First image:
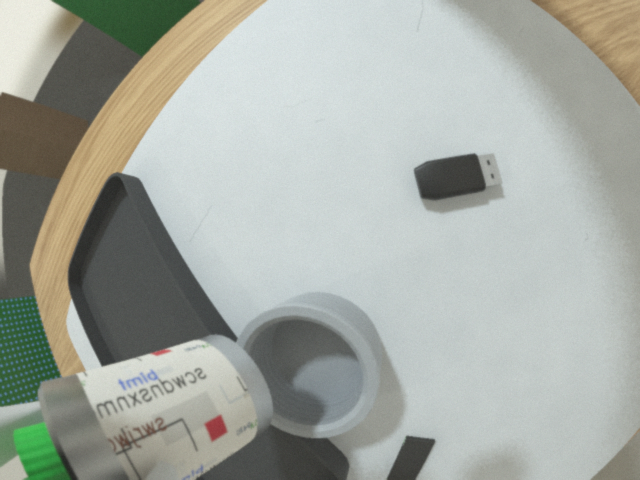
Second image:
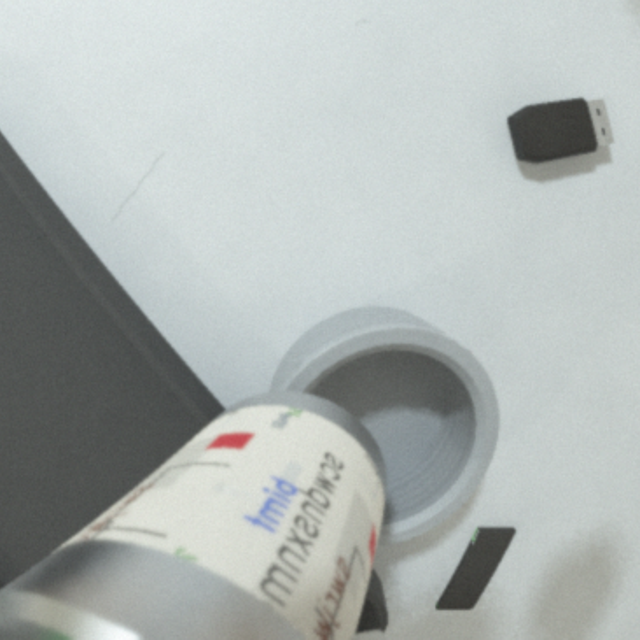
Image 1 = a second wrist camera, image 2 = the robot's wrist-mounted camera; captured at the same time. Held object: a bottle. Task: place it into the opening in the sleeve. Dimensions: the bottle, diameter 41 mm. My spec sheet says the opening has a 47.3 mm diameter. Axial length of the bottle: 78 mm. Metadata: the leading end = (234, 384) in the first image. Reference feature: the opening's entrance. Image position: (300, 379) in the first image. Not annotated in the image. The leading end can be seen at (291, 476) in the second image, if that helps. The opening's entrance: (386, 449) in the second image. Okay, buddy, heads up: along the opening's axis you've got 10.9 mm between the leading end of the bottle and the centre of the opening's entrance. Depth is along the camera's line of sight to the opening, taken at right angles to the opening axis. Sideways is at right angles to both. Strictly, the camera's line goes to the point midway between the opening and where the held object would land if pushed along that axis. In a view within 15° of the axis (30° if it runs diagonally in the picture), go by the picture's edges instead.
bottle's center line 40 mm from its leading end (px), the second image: (212, 602)
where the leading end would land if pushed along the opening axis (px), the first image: (247, 373)
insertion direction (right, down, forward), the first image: [0.23, -0.01, 0.97]
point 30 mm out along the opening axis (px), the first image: (266, 423)
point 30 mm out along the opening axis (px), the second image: (416, 519)
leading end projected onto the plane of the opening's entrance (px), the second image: (291, 454)
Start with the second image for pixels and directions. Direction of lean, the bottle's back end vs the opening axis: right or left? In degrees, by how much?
left, 15°
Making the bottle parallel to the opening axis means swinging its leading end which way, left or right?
left
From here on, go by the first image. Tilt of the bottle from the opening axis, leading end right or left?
right
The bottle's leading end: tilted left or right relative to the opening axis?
right
